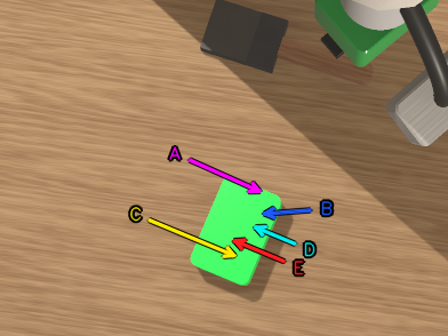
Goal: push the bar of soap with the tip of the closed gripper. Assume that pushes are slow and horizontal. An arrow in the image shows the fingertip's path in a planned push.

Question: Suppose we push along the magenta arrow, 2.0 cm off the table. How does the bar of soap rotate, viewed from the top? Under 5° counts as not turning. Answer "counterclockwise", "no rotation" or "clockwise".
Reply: clockwise
